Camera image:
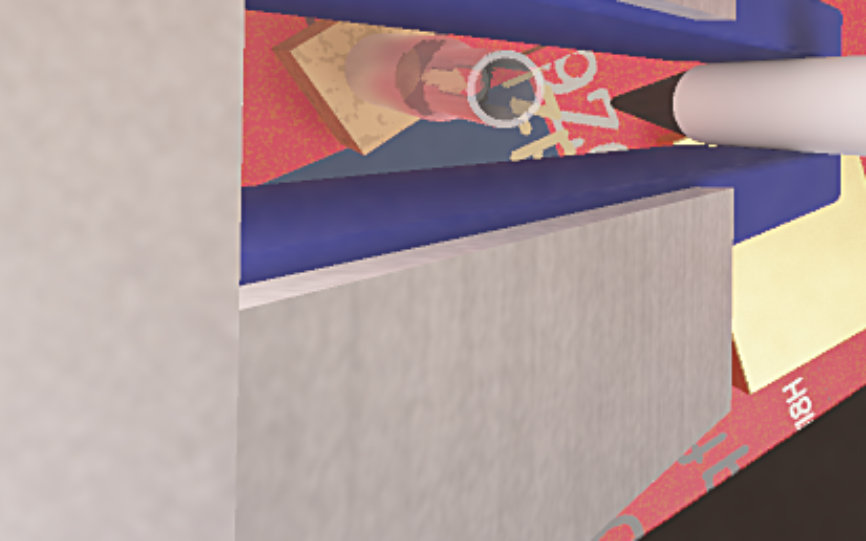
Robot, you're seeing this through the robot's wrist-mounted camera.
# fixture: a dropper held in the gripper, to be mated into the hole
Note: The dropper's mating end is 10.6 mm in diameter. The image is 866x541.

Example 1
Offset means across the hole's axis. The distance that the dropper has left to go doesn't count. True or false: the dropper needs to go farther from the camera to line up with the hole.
False
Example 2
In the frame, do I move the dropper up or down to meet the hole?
down
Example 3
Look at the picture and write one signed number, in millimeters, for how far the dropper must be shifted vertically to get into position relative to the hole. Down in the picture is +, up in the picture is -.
+0.7 mm
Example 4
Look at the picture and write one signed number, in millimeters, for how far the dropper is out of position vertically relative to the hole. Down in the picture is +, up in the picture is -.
-0.7 mm
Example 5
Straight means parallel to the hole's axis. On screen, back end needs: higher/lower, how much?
Lower, 3°
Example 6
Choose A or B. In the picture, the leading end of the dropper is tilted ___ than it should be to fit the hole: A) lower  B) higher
A
